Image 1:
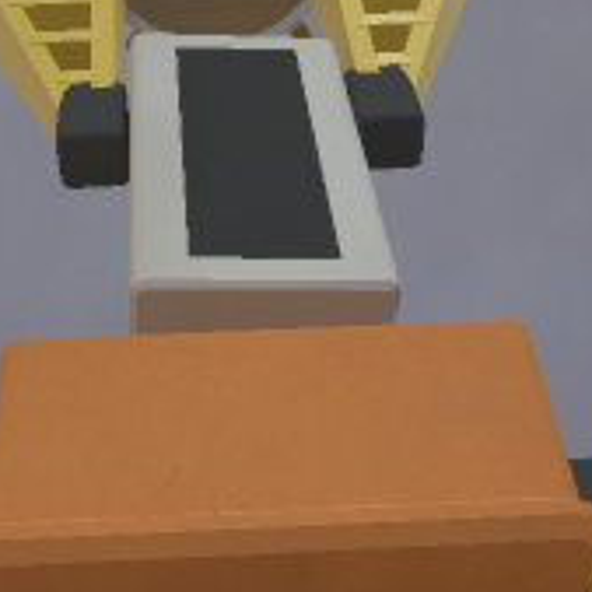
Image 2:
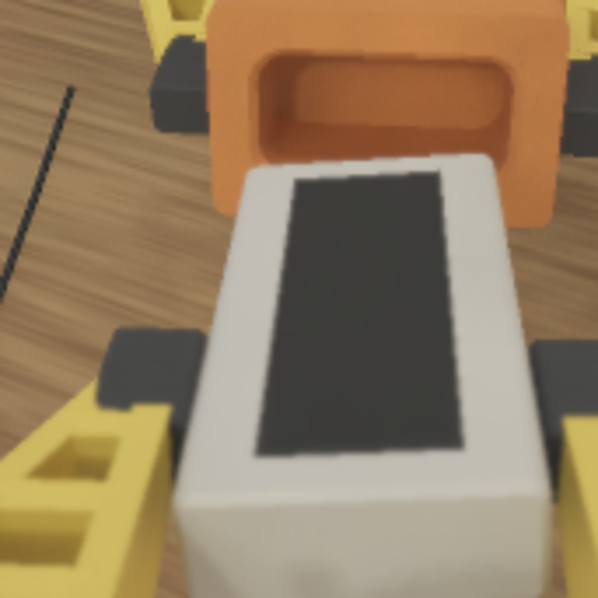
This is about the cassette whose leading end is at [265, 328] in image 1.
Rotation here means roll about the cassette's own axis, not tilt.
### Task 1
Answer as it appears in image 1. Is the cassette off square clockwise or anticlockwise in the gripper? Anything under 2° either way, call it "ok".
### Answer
clockwise
